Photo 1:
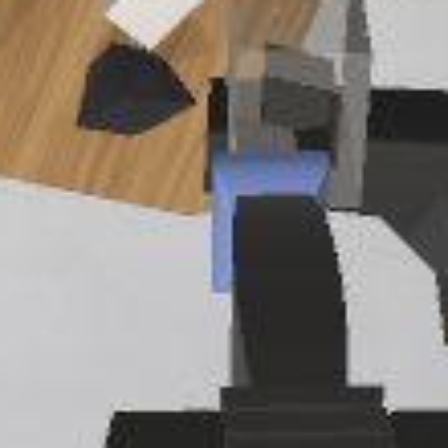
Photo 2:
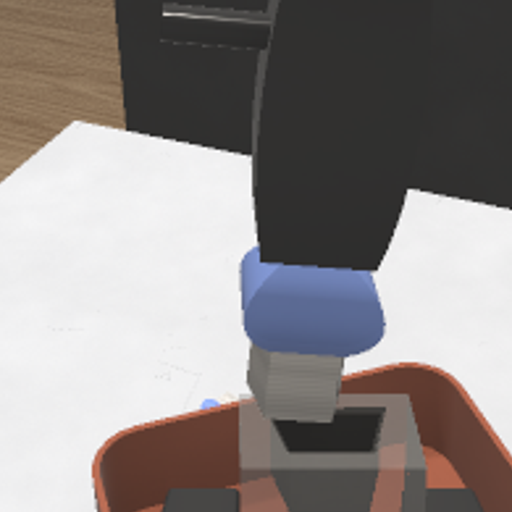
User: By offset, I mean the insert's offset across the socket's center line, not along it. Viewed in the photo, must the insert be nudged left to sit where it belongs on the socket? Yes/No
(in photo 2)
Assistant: No
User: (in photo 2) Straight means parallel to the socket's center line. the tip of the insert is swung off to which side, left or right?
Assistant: left
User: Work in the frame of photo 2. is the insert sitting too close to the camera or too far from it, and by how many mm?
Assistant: too far from the camera, 3.1 mm
